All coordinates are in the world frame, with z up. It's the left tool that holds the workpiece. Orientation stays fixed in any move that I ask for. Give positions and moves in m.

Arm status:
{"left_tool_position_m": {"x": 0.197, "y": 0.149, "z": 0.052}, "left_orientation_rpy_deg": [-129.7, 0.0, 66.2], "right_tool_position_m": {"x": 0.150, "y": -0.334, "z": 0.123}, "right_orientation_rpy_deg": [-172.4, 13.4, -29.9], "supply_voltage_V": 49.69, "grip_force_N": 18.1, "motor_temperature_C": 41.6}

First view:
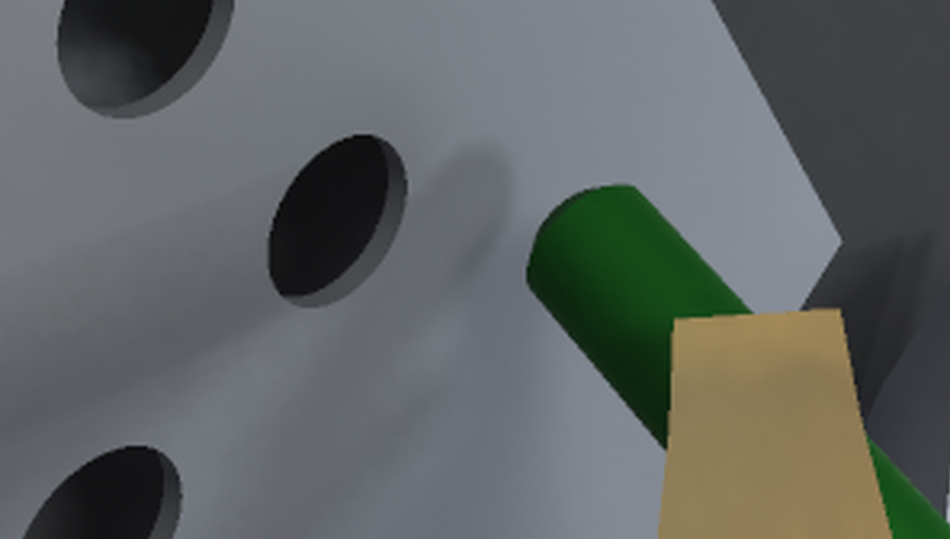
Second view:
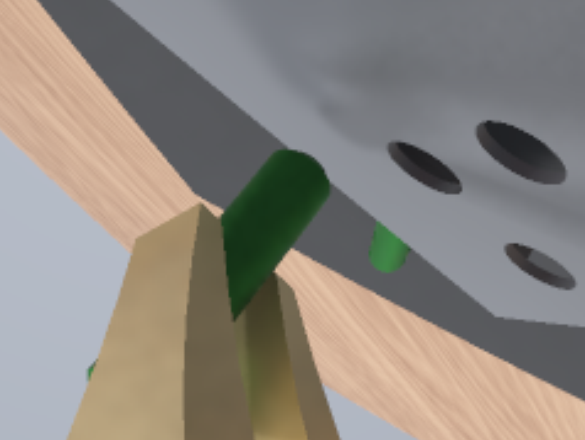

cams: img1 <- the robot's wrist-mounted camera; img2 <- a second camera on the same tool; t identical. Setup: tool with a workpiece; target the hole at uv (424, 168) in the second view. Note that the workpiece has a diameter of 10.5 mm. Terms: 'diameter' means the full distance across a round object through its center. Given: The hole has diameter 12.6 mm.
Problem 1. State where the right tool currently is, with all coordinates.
{"x": 0.150, "y": -0.334, "z": 0.123}

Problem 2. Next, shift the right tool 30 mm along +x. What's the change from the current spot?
{"x": 0.030, "y": 0.000, "z": 0.000}
